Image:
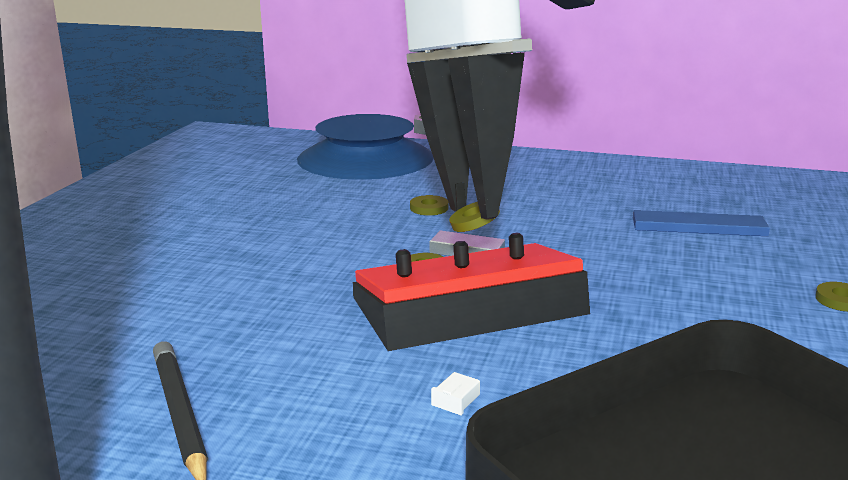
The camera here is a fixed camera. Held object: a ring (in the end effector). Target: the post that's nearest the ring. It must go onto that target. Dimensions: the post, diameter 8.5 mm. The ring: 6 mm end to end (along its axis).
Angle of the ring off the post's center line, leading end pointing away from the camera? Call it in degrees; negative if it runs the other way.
10

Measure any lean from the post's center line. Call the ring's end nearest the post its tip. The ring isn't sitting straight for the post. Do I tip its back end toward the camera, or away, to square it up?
Away

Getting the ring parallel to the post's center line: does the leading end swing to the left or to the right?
left

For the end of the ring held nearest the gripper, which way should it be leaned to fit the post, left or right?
right

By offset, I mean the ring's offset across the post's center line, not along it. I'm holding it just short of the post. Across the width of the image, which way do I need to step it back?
To the left.

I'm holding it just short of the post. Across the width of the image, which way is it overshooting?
To the right.

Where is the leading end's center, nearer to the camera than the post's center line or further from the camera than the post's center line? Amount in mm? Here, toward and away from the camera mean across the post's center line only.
Unclear from this view: somewhere between 1.0 mm further and 14.0 mm further. A closer look or another angle would help.

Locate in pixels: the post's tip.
(460, 241)

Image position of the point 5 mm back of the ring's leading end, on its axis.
(473, 212)

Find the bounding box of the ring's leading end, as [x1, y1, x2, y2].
[452, 208, 500, 232]

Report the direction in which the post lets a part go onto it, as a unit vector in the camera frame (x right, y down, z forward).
[0.08, 0.98, 0.19]

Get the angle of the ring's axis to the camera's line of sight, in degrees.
71°

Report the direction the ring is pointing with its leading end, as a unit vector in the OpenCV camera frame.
[0.37, 0.87, 0.32]

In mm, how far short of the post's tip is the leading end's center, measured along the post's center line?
11.2 mm

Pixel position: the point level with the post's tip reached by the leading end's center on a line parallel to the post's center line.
(477, 239)

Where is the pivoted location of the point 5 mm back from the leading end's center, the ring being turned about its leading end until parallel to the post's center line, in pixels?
(475, 211)
